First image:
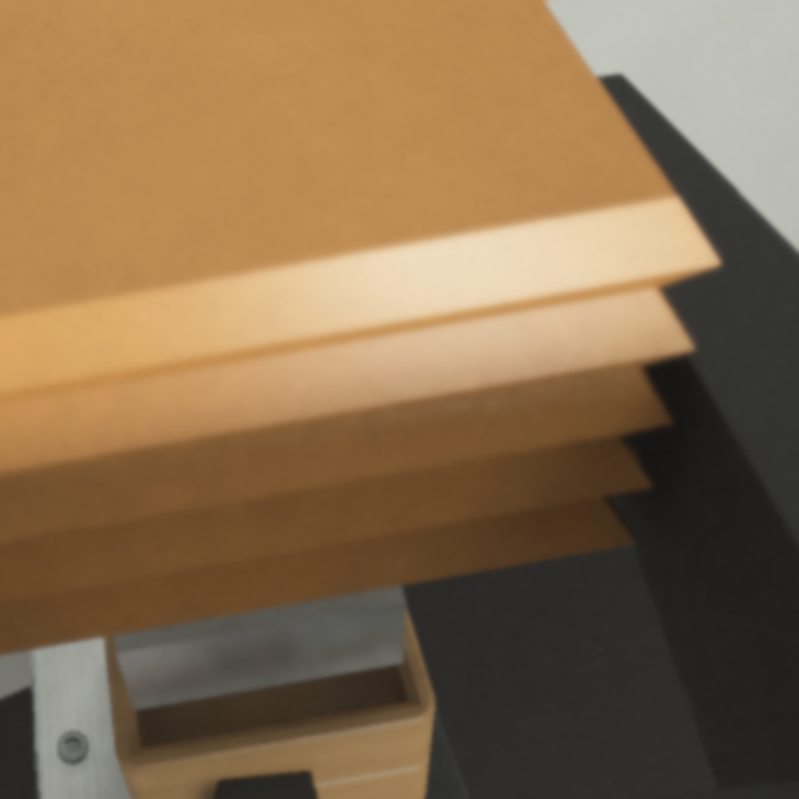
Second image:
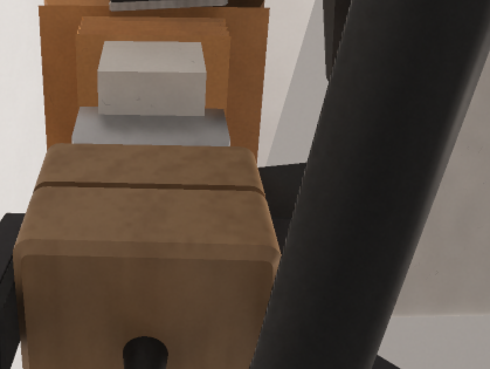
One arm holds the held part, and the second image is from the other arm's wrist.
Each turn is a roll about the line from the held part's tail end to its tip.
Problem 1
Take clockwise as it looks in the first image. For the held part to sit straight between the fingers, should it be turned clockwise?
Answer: yes
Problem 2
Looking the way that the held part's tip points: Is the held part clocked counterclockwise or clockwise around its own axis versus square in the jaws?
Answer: counterclockwise
